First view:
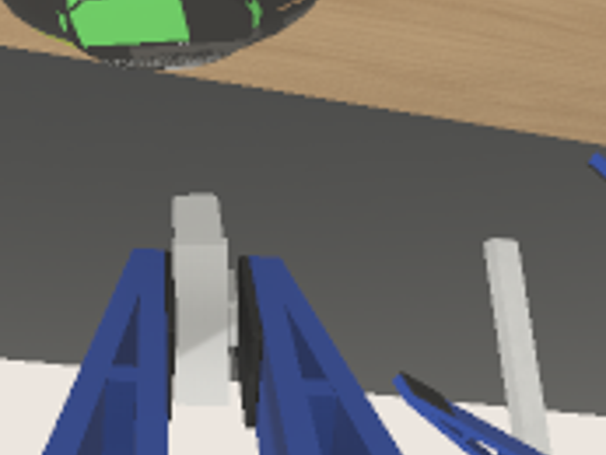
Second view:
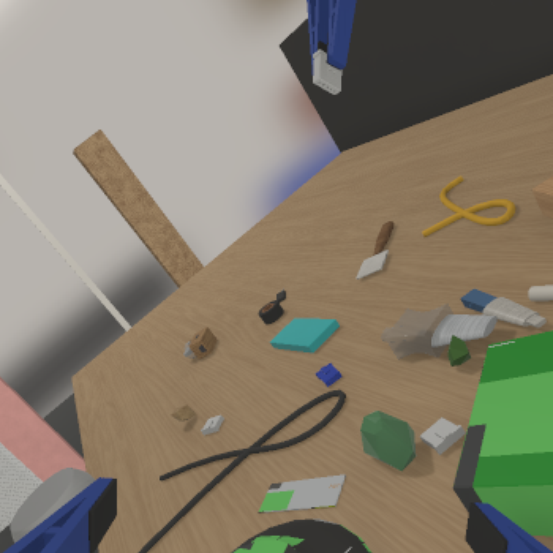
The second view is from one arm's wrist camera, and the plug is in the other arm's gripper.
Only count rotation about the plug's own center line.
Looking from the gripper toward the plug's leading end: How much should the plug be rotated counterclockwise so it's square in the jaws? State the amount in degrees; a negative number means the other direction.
-4
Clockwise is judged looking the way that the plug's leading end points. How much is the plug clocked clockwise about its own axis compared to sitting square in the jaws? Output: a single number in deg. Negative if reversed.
-4
